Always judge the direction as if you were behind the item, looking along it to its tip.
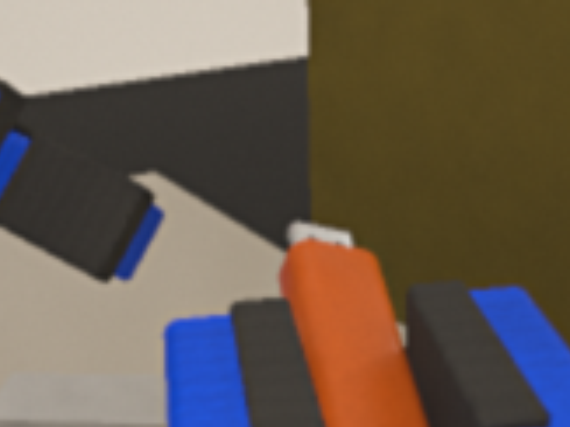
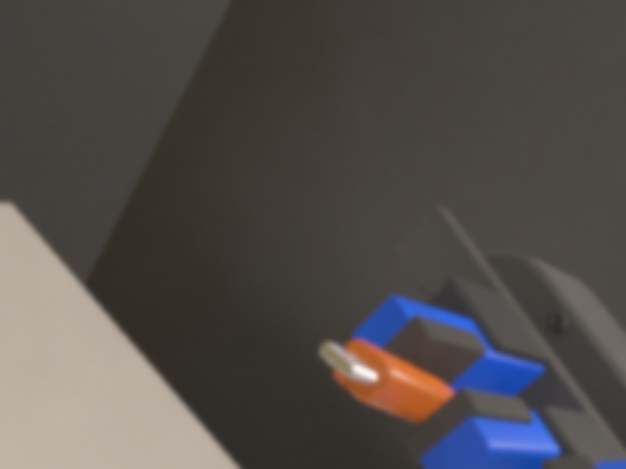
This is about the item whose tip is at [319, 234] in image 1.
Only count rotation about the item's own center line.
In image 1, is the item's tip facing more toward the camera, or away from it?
away
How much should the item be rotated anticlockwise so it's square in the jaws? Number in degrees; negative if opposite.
19
